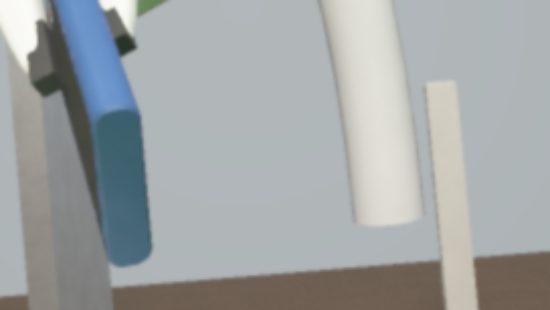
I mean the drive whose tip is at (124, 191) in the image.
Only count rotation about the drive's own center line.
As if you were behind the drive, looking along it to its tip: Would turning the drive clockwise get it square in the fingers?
Yes
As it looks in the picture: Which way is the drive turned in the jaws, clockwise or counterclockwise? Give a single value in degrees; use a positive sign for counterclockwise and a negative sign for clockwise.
-25
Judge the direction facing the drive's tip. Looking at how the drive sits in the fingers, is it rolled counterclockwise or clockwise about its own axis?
Clockwise
